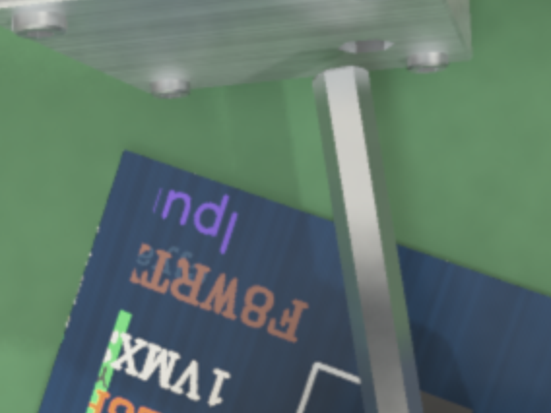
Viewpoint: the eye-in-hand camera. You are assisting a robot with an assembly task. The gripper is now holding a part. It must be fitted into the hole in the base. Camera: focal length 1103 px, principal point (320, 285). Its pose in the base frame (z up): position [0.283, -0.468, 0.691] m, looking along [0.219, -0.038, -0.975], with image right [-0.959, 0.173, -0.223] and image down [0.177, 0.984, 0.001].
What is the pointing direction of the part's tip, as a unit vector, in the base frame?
[-0.02, -1.00, -0.01]
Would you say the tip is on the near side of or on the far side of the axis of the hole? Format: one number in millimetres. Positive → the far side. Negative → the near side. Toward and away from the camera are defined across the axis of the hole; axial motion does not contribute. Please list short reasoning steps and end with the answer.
Tip at (339, 72), hole at (365, 46)
Gap along the axis ≈ 3.3 mm
Pushed straight in, it lands at (337, 46)
Its miss has a component of 2.0 px to the near side
Scale that way ≈ 1.83 px/mm
Offset = 2.0 / 1.83 = 1.1 mm
=> -1.1
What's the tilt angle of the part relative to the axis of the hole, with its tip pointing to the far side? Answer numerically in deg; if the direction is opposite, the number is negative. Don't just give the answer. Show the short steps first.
If it were straight, the part would be seen about 78° from end-on
It's seen about 77° from end-on
Its tail end leans 78 - 77 = 1° to the near side, so its tip points to the far side
=> 1
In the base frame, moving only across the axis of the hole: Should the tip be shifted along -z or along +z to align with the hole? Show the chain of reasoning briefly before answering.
Move right ≈ 3.4 mm, along [-0.98, 0.12, -0.18]
Move to the far side ≈ 1.1 mm, along [0.18, -0.02, -0.98]
z: 3.4 × -0.18 + 1.1 × -0.98 = -1.7 mm
=> -z
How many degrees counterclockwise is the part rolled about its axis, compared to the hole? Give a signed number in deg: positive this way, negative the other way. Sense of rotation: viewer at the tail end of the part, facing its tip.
-9
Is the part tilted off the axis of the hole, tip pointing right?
no
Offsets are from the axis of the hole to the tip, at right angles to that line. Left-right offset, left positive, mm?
3.4 mm
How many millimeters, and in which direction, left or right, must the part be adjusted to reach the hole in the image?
3.4 mm, right
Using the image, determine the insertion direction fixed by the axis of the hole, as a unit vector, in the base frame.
[-0.12, -0.99, 0.00]
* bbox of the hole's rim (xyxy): [337, 39, 393, 52]
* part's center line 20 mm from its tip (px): (365, 232)
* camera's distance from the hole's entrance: 14.0 cm
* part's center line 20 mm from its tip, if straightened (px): (348, 234)
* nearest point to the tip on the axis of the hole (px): (367, 72)
